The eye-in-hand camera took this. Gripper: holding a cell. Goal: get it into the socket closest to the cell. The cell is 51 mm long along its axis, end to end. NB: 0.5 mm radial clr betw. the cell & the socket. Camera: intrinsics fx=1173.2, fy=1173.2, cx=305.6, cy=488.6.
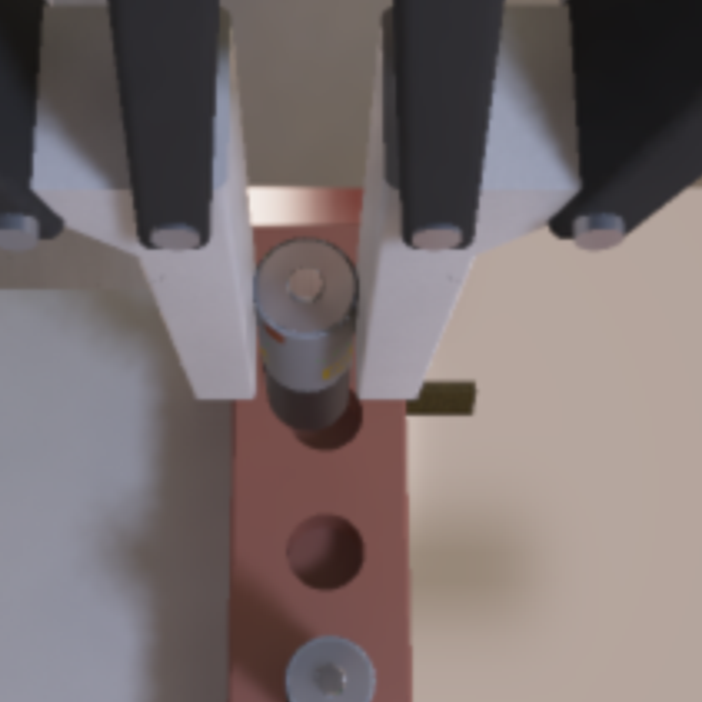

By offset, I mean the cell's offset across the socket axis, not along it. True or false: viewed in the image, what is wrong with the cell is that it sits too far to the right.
False
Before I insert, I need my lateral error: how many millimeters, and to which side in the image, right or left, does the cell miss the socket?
3.3 mm, left
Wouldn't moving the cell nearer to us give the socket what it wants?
No
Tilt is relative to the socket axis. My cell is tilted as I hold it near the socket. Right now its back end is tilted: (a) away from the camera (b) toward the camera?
b
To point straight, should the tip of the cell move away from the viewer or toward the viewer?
toward
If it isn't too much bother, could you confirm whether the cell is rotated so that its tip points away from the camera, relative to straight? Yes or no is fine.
Yes
